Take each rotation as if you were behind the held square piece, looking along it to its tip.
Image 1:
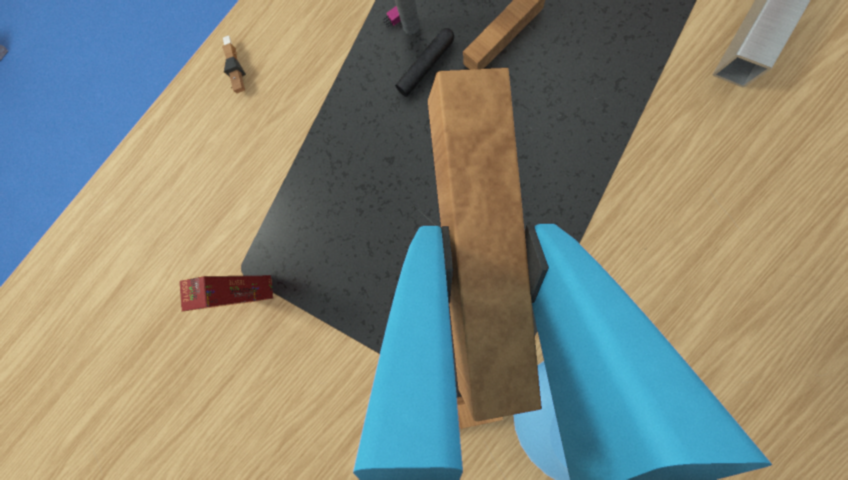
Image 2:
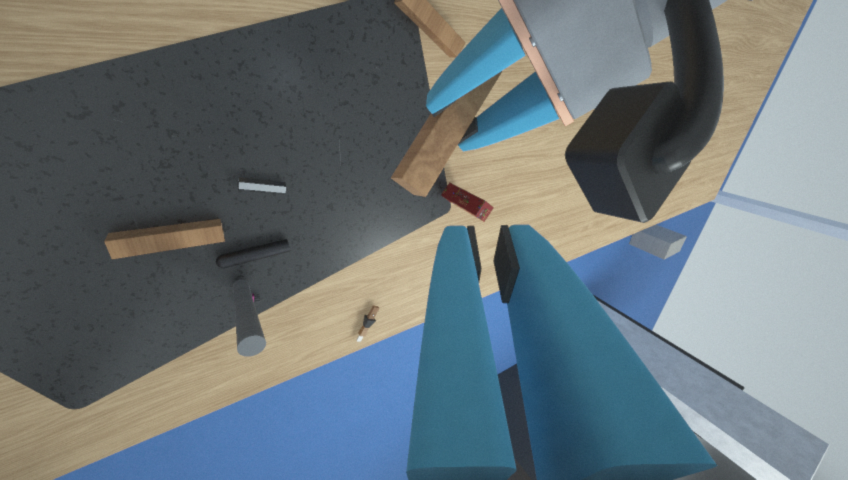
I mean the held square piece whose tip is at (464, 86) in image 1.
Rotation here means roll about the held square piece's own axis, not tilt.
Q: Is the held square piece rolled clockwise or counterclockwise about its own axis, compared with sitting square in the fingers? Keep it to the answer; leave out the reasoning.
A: Clockwise
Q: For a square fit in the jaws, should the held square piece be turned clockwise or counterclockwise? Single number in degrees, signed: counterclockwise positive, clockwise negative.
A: 7
